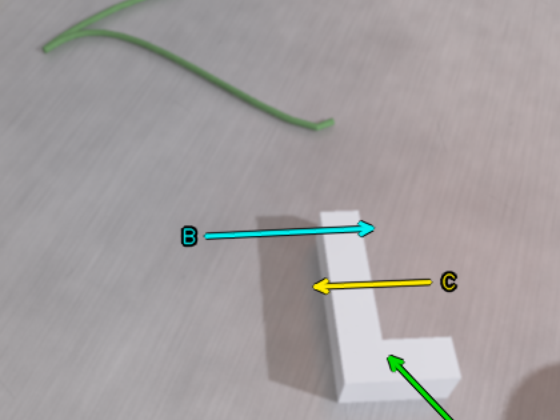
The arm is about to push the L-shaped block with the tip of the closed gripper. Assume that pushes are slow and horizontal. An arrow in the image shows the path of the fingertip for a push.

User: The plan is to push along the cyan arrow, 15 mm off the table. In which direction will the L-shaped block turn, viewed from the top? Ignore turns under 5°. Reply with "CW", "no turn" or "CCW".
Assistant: CW
